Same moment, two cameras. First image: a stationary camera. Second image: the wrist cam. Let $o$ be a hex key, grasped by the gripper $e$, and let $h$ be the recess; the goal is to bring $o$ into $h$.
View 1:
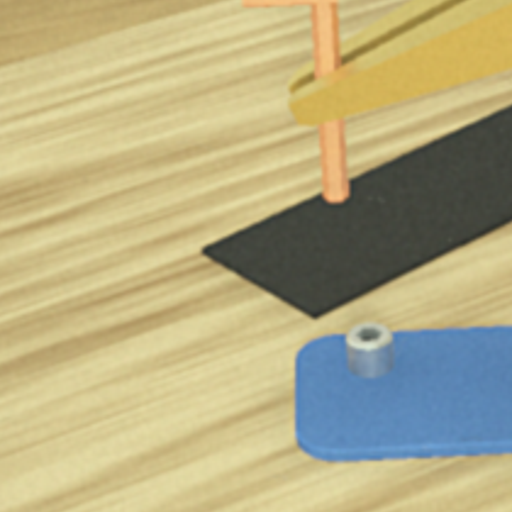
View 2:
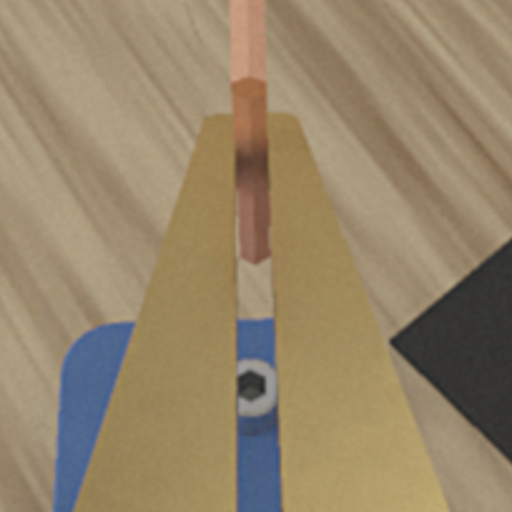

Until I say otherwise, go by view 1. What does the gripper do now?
Move the hex key 4 mm right and 1 mm closer to the camera. Then slide it straight in.
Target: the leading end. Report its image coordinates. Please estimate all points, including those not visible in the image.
[336, 197]
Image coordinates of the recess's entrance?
[369, 334]
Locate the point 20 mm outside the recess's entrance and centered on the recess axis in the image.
[362, 215]
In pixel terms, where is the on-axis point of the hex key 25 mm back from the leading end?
[325, 33]
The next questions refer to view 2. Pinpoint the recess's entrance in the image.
[250, 385]
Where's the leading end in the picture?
[255, 251]
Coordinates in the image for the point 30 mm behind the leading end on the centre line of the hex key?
[249, 79]
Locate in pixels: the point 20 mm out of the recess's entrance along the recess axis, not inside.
[247, 296]
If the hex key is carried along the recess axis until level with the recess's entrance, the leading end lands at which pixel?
[257, 355]
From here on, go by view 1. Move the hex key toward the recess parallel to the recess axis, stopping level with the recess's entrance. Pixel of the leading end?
[344, 332]
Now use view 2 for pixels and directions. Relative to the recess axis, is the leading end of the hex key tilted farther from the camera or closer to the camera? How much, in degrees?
0 degrees
